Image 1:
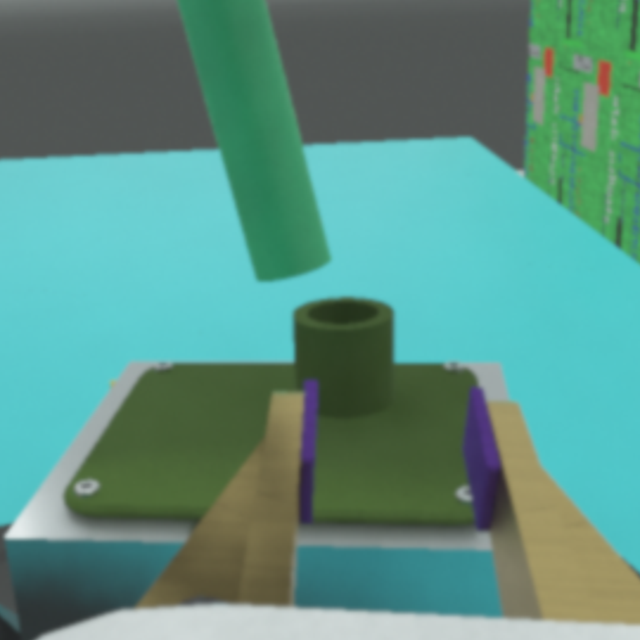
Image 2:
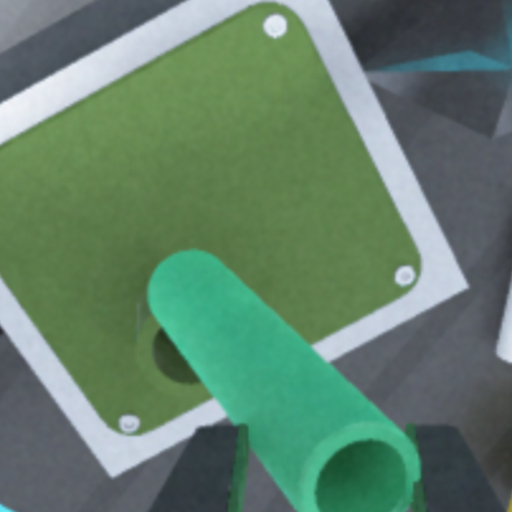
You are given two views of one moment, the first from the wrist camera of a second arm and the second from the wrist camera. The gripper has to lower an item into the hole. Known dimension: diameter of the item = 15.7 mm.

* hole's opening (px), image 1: (342, 312)
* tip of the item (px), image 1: (293, 268)
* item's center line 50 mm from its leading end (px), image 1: (224, 13)
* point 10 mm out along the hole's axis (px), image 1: (341, 268)
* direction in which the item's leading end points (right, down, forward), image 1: [0.26, 0.93, 0.27]
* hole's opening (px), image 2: (191, 349)
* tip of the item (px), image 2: (190, 291)
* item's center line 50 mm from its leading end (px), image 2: (277, 390)
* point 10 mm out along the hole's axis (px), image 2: (193, 370)
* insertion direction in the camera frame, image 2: [-0.15, -0.38, 0.91]
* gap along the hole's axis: 14.8 mm
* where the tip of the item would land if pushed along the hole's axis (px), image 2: (187, 264)
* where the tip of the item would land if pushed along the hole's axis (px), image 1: (296, 338)
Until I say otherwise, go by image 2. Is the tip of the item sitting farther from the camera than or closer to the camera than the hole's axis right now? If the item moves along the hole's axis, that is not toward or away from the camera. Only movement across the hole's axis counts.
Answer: closer
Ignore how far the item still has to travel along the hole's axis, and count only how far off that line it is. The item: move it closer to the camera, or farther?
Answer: Farther
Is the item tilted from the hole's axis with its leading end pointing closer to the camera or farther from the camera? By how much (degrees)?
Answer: farther, 3°
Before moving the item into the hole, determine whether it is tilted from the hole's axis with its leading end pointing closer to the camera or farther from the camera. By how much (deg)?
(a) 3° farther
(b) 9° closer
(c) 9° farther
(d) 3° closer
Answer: a
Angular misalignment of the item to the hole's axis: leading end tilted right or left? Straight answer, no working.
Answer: left
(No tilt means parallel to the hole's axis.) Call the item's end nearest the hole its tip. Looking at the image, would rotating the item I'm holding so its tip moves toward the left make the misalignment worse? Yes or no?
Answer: Yes
